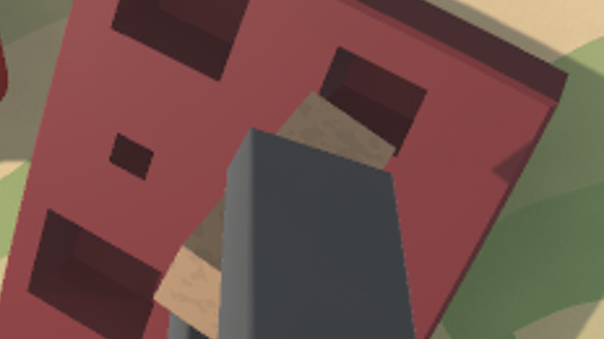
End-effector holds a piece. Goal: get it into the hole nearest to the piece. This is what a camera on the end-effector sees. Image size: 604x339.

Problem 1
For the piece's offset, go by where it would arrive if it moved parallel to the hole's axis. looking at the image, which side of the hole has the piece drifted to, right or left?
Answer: right
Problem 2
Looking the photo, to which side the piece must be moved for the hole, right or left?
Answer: Left
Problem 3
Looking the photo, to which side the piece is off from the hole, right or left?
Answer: Right
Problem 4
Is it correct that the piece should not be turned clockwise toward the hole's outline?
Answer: Yes
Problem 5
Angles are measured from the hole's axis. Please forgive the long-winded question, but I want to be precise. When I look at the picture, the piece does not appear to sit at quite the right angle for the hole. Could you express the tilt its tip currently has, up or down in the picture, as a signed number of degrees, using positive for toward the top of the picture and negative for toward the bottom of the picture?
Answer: +12.3°
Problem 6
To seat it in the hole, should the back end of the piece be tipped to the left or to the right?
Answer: right
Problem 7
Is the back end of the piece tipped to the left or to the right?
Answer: left
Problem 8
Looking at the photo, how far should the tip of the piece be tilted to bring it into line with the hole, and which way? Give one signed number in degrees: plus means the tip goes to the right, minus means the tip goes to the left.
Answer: -4.0°
